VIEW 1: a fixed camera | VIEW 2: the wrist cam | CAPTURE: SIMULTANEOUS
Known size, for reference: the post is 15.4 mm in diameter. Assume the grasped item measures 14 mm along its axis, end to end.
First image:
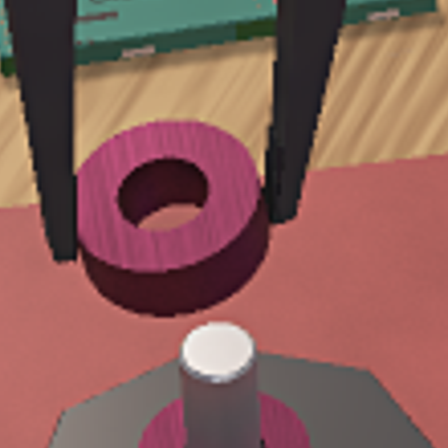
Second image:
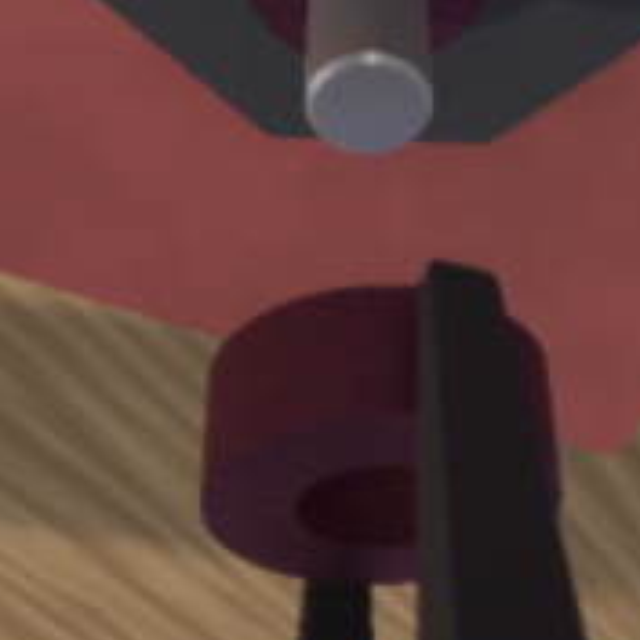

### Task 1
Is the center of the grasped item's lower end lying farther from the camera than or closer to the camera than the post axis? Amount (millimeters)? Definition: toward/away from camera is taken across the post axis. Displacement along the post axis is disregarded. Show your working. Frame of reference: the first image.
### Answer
The first image: leading end at (176, 241), post at (217, 349)
The second image: leading end at (378, 383), post at (368, 109)
Let g be the gap along the axis, d the offset away from the first image's camera, and s the offset to the right in the first image
s ≈ -6.3 mm
In the first image it looks 20.5 mm out along the axis: 0.66 g + 0.75 d + 0.01 s = 20.5
In the second image it looks 28.4 mm out along the axis: 0.62 g - 0.39 d - 0.68 s = 28.4
Solving: g = 36.1 mm, d = -4.4 mm
=> closer, 4.4 mm
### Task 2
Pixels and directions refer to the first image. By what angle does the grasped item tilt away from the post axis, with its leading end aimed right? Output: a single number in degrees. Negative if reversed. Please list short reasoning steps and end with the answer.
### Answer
Leading end at (176, 241)
10 mm back along its center line: (167, 208)
If it were straight, that would be at (173, 203)
The difference has a component of 6.7 px left
At about 5.51 px/mm, that's 6.7 / 5.51 = 1.2 mm
Its rear end leans asin(1.2 / 10) = 7° that way, so its leading end points right
=> 7
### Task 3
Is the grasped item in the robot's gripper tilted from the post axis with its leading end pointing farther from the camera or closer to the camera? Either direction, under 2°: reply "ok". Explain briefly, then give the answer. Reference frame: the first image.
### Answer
If it were straight, the grasped item would be seen about 44° from end-on
It's seen about 39° from end-on
Its rear end leans 44 - 39 = 5° closer to the camera, so its leading end points farther from the camera
=> farther
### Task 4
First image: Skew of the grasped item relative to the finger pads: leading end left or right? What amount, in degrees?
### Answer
right, 13°
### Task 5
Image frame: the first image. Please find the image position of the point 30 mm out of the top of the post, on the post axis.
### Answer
(210, 244)
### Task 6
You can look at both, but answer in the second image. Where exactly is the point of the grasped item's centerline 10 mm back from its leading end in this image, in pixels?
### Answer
(381, 469)
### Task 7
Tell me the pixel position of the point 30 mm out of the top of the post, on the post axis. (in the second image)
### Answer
(370, 288)
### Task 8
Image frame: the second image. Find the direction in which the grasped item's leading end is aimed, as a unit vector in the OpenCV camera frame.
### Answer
[-0.05, -0.77, 0.64]
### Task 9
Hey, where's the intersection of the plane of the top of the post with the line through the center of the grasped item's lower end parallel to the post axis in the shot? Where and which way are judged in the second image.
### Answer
(375, 158)
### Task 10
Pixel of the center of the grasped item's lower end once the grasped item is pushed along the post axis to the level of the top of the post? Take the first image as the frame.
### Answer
(186, 368)
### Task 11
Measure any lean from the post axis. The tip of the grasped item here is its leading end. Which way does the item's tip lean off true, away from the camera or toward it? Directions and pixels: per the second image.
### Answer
Toward
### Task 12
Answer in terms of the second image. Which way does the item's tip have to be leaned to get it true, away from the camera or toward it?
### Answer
Away
